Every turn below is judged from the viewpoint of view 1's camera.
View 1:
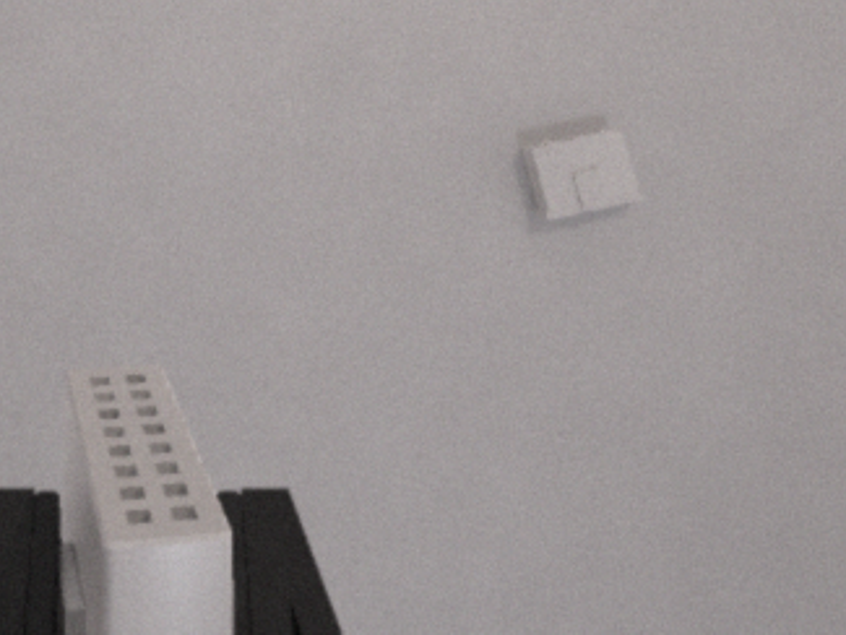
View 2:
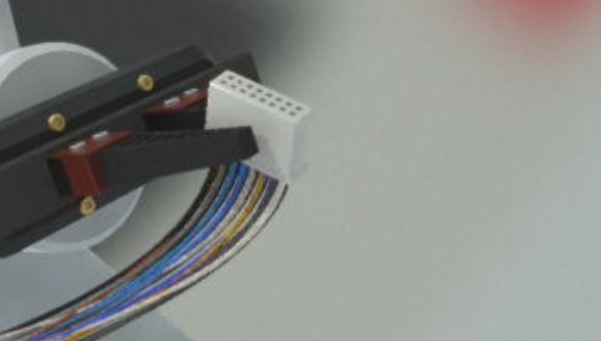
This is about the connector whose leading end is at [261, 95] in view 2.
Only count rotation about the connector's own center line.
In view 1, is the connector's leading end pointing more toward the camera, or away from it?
toward
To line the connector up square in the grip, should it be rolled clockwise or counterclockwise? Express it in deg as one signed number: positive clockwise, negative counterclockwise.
8.9
